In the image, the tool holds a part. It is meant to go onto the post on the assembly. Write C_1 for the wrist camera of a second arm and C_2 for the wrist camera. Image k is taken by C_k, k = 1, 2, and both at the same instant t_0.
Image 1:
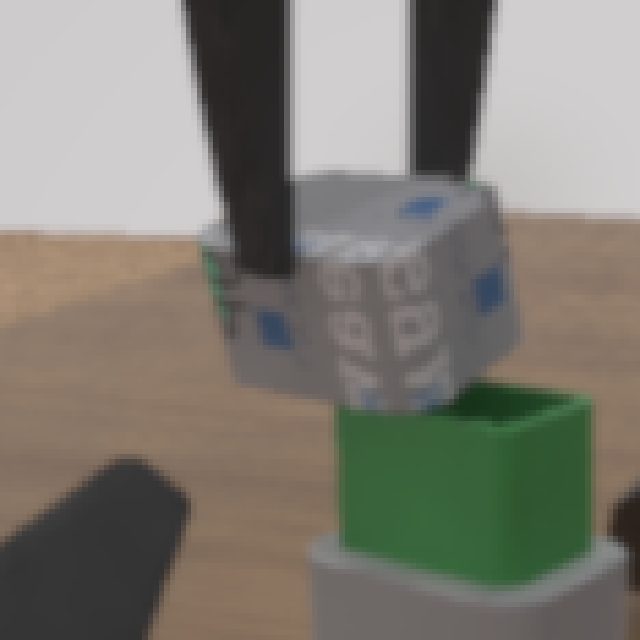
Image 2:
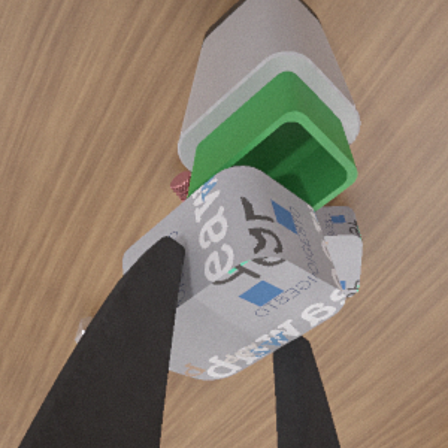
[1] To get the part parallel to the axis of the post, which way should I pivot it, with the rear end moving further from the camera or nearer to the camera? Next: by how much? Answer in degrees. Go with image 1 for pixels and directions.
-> further, 12.1°
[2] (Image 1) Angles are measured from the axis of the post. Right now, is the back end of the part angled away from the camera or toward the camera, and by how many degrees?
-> Toward the camera, 12.1 degrees
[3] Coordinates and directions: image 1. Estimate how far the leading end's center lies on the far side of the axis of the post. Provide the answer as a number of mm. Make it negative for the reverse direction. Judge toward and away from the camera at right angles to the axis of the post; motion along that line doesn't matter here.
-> 8.6
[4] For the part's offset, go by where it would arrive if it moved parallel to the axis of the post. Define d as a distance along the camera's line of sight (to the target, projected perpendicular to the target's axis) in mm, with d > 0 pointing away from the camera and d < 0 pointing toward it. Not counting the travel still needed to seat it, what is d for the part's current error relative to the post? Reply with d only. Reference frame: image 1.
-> 8.6
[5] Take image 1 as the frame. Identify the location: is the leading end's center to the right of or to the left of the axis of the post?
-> left
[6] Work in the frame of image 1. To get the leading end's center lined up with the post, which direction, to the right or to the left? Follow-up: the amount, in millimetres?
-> right, 10.4 mm
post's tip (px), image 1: (462, 397)
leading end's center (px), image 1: (376, 356)
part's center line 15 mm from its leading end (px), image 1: (352, 246)
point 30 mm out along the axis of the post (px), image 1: (458, 148)
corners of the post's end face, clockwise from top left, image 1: (323, 397), (421, 367), (603, 397), (510, 432)
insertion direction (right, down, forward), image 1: [0.00, 0.96, 0.29]
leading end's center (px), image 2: (218, 240)
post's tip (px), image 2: (271, 188)
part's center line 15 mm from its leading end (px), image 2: (231, 306)
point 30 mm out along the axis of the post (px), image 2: (278, 308)
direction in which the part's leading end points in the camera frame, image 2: [-0.17, -0.70, 0.70]
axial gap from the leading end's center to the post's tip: 3.4 mm
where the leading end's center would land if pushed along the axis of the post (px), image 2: (218, 229)
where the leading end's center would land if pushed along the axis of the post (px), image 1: (377, 382)
